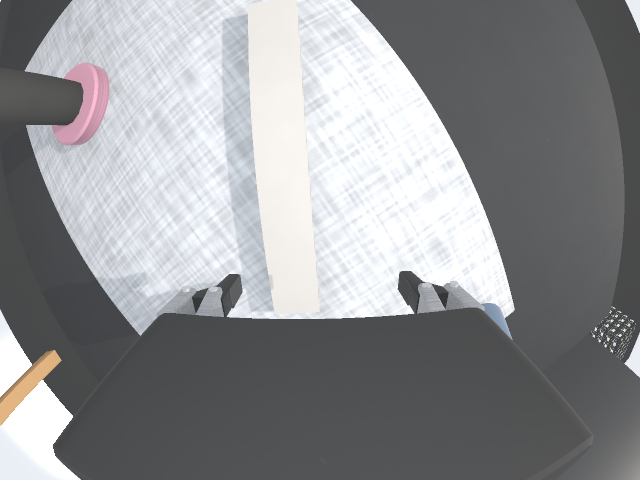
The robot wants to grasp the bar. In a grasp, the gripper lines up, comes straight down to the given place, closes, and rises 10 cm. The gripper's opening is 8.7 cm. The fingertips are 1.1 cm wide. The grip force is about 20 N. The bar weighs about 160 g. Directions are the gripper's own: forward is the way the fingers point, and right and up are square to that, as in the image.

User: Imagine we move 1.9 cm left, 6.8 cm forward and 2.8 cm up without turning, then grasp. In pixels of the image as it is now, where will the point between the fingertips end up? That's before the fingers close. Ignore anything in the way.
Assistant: (293, 209)

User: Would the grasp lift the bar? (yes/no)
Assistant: yes

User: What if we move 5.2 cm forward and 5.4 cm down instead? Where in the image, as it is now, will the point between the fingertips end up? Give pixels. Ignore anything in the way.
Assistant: (320, 315)

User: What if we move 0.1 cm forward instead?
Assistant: (320, 281)

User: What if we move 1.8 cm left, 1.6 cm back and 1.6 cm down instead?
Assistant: (286, 325)

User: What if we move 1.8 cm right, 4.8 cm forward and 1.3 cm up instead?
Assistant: (345, 235)
